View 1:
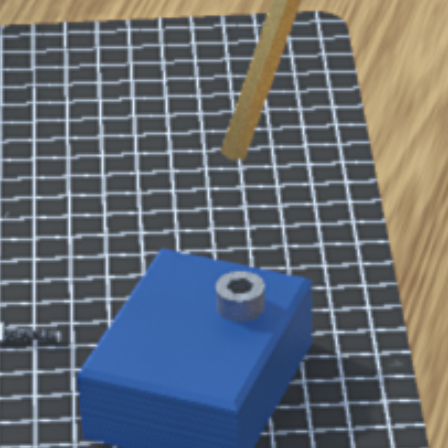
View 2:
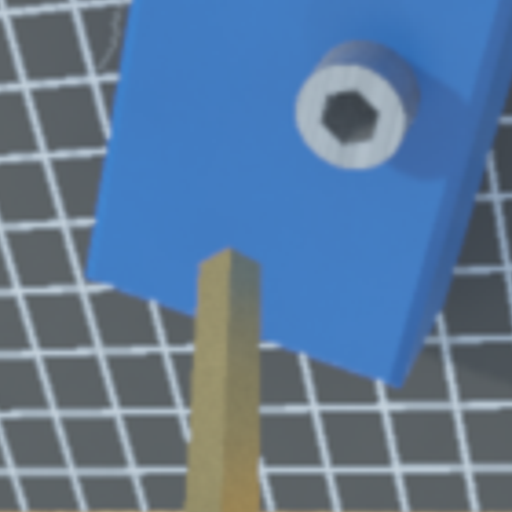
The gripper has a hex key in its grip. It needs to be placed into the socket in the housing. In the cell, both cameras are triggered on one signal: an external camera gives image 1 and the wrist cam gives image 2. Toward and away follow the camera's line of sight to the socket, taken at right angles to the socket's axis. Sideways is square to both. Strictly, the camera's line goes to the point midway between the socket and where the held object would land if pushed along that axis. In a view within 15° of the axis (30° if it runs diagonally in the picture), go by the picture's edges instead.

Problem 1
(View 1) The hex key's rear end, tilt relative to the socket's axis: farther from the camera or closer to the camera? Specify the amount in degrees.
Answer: closer, 1.2 deg
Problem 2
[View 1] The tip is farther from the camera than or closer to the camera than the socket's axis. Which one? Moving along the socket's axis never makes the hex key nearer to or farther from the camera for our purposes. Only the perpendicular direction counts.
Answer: farther
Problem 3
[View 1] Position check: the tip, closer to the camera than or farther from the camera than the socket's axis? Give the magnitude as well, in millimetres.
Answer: farther, 0.9 mm
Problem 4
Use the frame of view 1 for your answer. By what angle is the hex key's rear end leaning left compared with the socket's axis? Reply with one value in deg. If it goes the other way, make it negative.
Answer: -18.1
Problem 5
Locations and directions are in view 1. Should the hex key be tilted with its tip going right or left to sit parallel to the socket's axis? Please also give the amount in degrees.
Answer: right, 18.1 deg
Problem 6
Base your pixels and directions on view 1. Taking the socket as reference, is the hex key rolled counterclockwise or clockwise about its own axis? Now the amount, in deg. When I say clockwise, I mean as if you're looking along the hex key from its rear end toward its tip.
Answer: counterclockwise, 11.2 deg
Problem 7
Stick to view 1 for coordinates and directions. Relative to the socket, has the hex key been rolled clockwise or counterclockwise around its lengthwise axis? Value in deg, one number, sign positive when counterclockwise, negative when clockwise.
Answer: 11.2
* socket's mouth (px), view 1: (240, 286)
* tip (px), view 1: (233, 153)
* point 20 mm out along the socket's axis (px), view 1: (238, 218)
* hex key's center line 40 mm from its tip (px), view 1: (283, 8)
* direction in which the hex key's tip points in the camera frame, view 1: [-0.31, 0.63, 0.71]
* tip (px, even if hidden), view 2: (230, 277)
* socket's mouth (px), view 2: (349, 117)
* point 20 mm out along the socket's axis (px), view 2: (294, 201)
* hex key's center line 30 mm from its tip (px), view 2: (224, 441)
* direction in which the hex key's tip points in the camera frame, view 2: [0.07, -0.61, 0.79]
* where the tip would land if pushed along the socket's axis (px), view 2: (341, 110)
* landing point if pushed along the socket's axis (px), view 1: (236, 284)
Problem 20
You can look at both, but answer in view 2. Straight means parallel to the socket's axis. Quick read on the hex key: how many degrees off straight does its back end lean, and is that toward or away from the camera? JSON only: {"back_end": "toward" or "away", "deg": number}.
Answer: {"back_end": "toward", "deg": 10.7}
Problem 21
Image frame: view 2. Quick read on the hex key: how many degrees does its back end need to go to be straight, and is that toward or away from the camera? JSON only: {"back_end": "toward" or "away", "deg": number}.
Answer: {"back_end": "away", "deg": 10.7}
